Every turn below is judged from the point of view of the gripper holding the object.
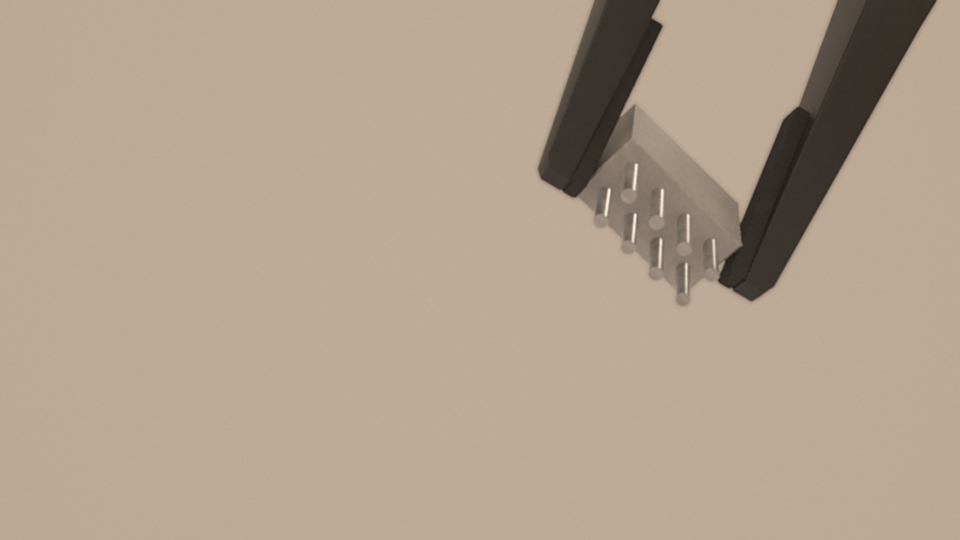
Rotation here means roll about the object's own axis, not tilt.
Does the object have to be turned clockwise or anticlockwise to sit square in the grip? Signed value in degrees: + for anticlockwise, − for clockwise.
-14
